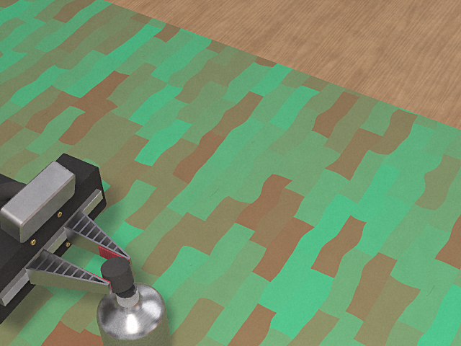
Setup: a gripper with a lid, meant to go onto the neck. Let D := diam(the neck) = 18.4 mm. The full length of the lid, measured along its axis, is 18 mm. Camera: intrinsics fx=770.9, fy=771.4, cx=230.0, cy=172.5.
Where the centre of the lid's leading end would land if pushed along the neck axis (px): x=121, y=291
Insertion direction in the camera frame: [0.03, 0.70, 0.72]
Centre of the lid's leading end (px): x=120, y=283
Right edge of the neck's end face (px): x=137, y=286
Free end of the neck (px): x=126, y=289

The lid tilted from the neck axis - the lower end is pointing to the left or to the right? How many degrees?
4 deg right

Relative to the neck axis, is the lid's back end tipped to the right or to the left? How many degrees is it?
4 deg left
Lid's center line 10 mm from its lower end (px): x=117, y=274

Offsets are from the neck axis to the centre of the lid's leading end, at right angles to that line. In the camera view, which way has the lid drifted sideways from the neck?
To the left

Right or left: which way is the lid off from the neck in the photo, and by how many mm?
Left, 3.8 mm

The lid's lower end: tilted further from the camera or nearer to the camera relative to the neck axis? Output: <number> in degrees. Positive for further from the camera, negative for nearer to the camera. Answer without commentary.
-11
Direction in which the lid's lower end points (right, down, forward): [0.14, 0.80, 0.58]
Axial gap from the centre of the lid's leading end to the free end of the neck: 11.1 mm

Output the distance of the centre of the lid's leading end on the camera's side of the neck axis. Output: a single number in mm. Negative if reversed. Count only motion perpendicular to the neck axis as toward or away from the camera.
0.5
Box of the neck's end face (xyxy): [115, 280, 137, 298]
